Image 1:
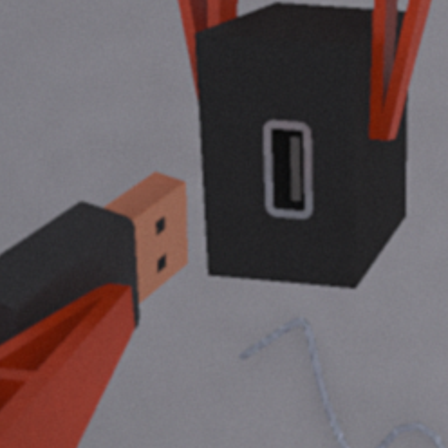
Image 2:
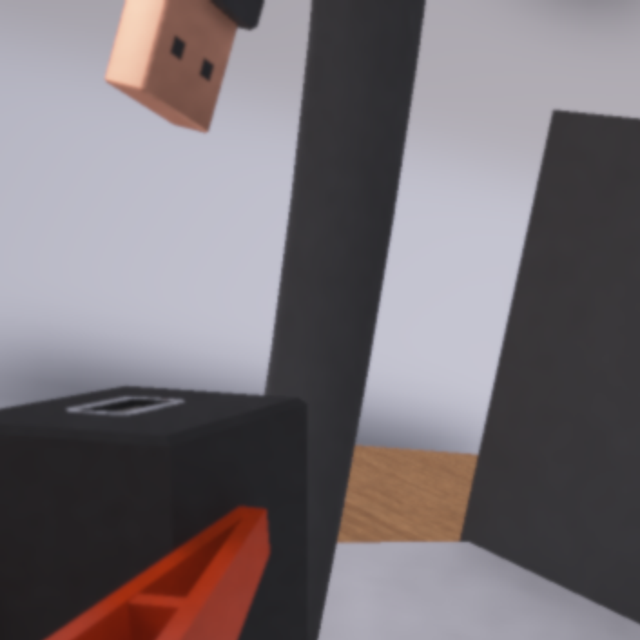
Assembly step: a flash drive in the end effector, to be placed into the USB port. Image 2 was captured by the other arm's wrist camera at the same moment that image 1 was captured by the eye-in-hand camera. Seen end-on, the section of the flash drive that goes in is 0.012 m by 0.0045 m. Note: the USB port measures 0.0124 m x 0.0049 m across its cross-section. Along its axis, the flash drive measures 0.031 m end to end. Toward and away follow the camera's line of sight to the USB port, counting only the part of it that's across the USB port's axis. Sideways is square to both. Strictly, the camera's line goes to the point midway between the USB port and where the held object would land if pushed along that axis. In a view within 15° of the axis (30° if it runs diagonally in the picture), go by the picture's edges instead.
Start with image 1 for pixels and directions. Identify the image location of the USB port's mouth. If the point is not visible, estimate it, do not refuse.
(288, 170)

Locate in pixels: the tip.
(172, 218)

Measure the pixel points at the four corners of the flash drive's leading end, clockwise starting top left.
(154, 170), (187, 180), (189, 264), (158, 253)

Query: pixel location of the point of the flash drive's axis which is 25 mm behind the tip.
(35, 322)

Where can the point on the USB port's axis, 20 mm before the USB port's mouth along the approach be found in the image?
(242, 209)

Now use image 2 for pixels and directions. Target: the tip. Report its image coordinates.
(158, 109)

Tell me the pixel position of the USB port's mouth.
(128, 405)

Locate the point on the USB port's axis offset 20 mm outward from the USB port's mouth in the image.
(121, 216)

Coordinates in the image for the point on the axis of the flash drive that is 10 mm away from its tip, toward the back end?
(184, 12)

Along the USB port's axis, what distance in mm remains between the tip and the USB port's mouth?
30.7 mm

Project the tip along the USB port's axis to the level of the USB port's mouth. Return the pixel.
(166, 410)

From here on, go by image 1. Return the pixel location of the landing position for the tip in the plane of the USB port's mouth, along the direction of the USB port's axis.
(254, 156)

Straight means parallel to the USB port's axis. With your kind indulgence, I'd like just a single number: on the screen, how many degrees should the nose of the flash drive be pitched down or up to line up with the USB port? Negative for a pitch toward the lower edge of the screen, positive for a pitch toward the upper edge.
-10°

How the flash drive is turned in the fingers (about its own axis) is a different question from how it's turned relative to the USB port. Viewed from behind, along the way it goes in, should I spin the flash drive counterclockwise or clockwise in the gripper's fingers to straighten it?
counterclockwise

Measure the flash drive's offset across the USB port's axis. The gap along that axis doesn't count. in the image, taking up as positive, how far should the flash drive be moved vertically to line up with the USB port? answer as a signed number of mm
-1.9 mm

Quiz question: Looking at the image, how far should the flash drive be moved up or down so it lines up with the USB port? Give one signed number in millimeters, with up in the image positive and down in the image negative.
-1.9 mm

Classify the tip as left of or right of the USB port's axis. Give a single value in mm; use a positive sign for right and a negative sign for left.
-5.0

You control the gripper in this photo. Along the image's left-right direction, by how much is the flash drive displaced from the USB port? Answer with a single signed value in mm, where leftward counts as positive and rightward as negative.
+5.0 mm

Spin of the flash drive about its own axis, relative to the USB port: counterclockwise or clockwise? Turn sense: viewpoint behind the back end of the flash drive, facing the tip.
clockwise

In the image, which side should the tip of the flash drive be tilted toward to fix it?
Left

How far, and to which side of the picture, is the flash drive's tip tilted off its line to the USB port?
13° to the right

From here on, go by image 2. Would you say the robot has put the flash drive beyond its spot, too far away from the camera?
No

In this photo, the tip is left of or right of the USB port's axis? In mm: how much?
right, 3.9 mm

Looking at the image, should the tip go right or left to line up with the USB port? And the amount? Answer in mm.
left, 3.9 mm
